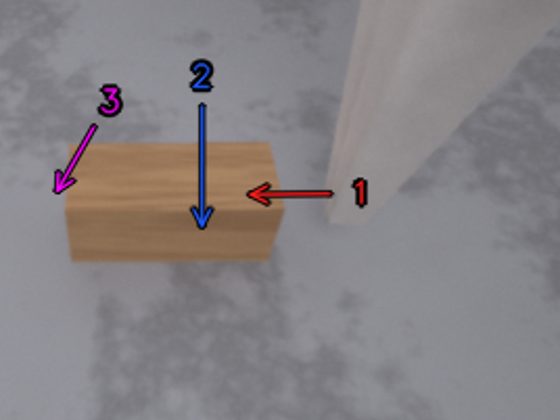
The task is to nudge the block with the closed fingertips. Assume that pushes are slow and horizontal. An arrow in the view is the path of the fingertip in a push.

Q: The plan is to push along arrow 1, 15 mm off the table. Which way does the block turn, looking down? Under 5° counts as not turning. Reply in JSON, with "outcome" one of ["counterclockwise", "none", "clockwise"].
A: {"outcome": "none"}
